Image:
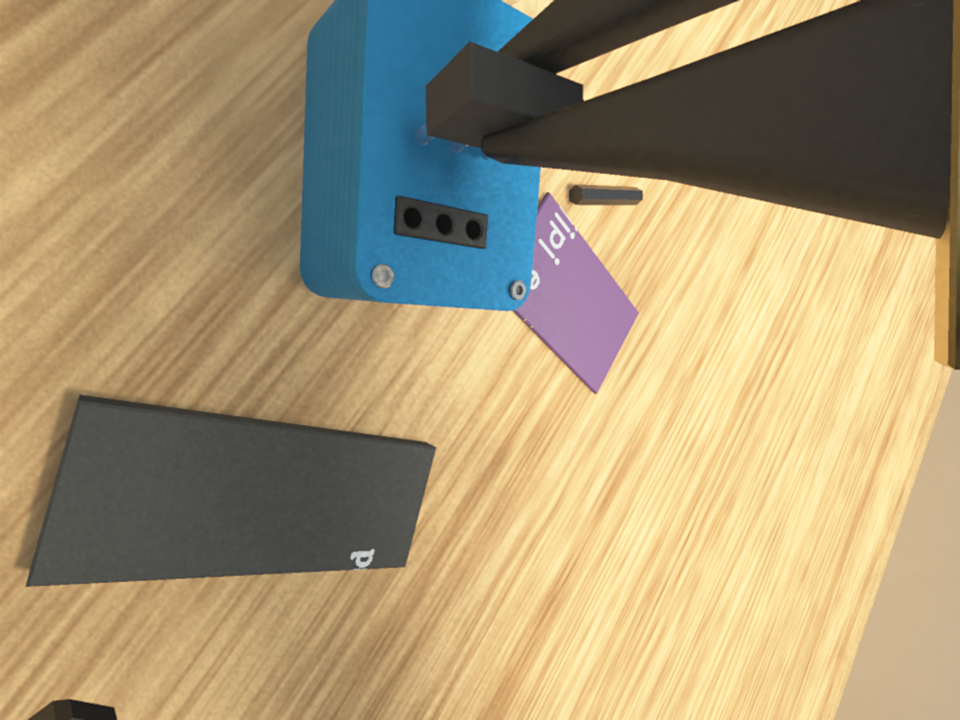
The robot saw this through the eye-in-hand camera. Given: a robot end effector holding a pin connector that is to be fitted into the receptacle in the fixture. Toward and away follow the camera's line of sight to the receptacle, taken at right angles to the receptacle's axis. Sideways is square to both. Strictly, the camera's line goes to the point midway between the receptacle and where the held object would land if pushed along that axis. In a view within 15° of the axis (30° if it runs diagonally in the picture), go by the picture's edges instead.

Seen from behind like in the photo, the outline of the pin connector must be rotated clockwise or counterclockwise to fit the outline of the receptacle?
clockwise

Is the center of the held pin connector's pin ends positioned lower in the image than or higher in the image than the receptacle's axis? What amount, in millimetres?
15.1 mm higher

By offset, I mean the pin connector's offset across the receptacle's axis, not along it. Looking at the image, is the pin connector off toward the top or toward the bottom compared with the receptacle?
It's off toward the top of the image.

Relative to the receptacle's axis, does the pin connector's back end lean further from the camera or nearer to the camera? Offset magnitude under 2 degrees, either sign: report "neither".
neither

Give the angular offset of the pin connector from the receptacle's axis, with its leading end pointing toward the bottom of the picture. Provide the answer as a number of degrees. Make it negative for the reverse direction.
8

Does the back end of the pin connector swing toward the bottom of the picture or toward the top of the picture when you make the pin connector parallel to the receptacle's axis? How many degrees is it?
8 degrees down

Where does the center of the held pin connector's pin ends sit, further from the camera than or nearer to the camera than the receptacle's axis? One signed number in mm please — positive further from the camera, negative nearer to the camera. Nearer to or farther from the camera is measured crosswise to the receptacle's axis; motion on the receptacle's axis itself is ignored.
6.9
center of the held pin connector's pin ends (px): (454, 145)
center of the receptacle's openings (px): (445, 223)
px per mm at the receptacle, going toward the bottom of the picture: 4.7
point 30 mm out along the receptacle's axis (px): (539, 208)
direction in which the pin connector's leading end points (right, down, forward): [-0.55, -0.01, 0.84]
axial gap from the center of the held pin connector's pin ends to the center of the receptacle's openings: 0.9 mm
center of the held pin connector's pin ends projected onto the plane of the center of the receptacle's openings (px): (452, 146)
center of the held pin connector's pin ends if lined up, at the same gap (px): (447, 223)
